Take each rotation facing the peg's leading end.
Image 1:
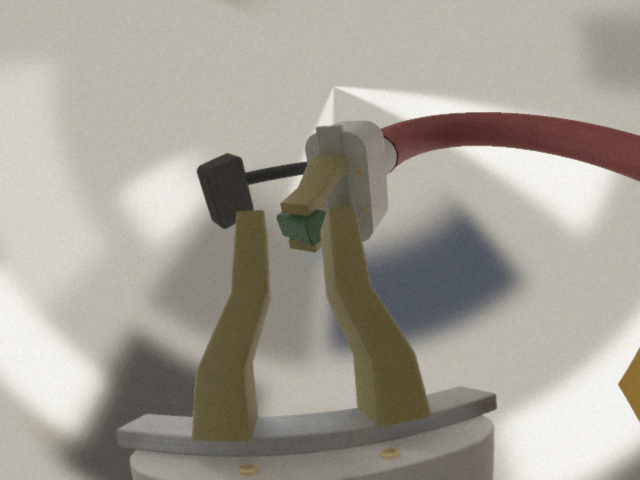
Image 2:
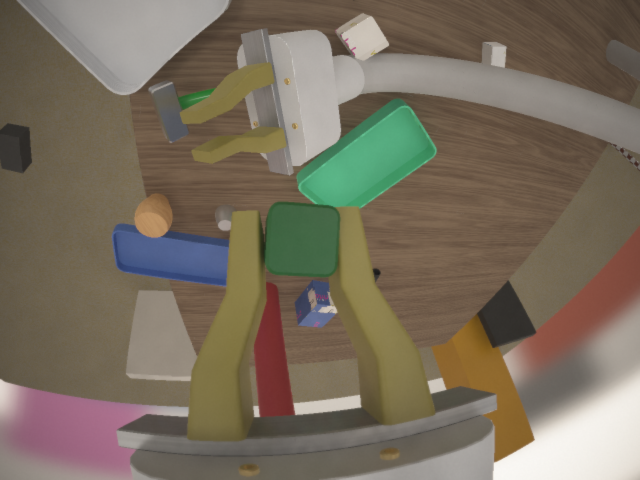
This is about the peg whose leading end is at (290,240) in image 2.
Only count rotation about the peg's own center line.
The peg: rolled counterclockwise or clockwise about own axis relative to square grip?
Counterclockwise
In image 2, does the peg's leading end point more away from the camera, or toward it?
Away
